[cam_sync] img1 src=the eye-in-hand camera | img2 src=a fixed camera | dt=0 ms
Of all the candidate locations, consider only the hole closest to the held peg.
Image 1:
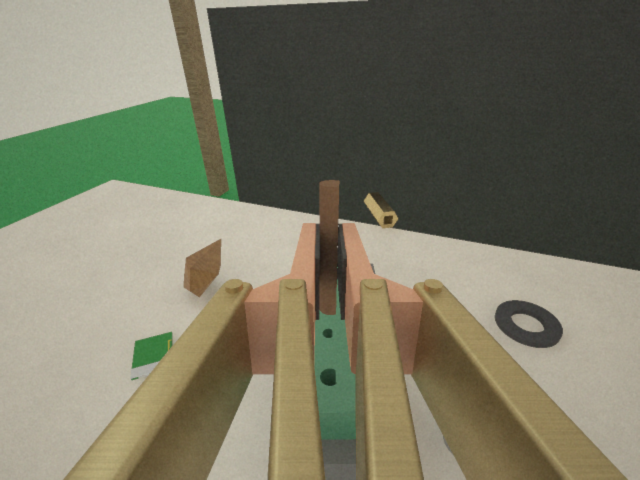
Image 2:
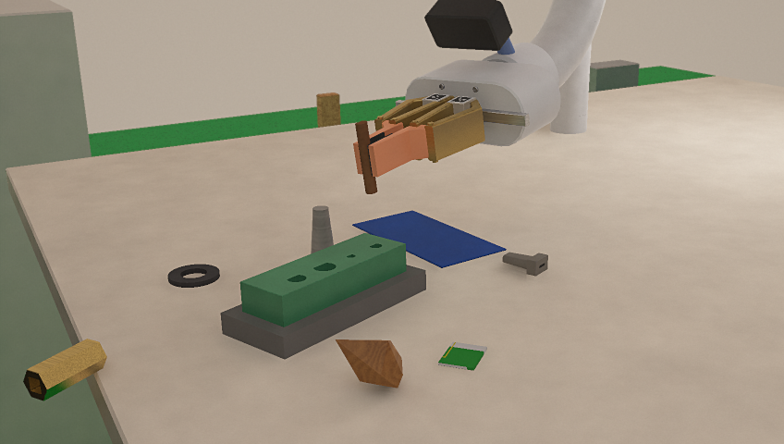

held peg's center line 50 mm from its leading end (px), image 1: [331, 194]
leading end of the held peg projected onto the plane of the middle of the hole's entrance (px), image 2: [373, 246]
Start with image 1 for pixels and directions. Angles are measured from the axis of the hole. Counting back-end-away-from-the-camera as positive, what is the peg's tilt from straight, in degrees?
8 degrees
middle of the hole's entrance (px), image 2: [375, 245]
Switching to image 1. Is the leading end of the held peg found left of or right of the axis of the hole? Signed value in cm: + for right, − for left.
0.06
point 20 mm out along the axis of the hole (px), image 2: [374, 220]
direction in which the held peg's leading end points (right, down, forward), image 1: [0.00, 0.91, 0.42]
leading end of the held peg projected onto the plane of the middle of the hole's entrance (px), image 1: [331, 373]
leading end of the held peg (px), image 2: [371, 191]
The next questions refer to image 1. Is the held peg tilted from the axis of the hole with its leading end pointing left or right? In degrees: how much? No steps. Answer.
left, 1°
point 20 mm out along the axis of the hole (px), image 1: [329, 349]
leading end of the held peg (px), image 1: [330, 308]
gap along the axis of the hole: 4.32 cm
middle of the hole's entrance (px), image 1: [329, 376]
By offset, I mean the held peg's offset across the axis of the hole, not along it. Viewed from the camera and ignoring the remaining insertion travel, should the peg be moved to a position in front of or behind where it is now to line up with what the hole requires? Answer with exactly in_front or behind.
in_front
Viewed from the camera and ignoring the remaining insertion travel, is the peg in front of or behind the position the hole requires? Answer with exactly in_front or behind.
behind
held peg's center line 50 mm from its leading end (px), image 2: [361, 128]
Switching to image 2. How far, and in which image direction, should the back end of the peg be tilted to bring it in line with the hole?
6° to the right
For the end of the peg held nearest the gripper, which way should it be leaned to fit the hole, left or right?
right
